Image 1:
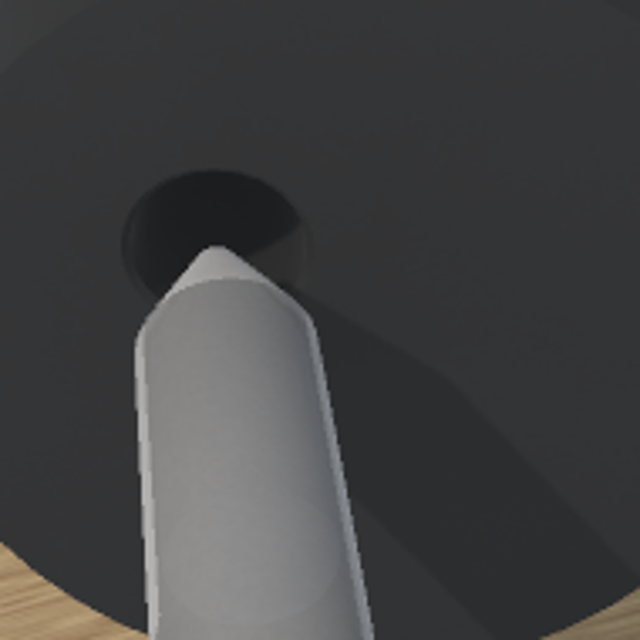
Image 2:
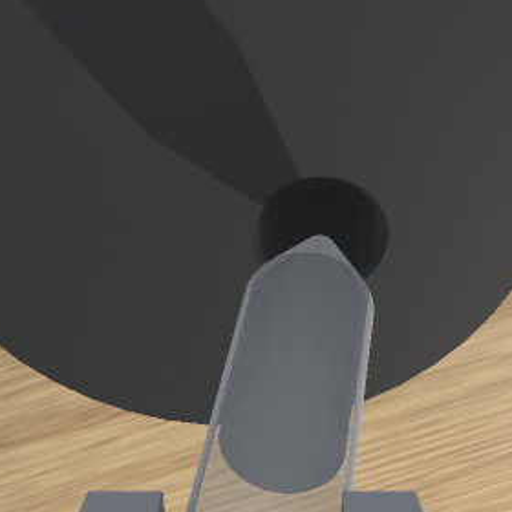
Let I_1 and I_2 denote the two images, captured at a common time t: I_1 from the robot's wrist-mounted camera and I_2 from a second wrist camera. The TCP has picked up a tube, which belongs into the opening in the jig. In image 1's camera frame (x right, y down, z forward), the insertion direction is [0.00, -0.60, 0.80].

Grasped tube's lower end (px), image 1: (216, 265)
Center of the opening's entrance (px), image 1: (218, 251)
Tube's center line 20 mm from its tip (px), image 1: (232, 398)
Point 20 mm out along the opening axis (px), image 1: (206, 385)
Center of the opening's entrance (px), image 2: (319, 236)
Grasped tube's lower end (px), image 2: (320, 248)
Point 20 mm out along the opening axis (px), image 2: (322, 320)
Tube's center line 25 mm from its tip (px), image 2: (298, 361)
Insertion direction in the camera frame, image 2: [0.00, -0.53, 0.85]
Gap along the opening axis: 3 mm
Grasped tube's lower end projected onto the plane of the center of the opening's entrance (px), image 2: (319, 237)
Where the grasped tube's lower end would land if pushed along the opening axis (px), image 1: (217, 249)
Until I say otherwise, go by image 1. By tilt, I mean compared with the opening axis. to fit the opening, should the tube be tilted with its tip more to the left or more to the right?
right
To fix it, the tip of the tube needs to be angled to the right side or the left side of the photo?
It needs to be angled to the right side.
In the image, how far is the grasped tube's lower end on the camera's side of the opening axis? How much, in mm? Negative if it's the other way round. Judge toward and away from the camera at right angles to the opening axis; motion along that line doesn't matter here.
0
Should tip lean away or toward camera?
toward
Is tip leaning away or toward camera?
away
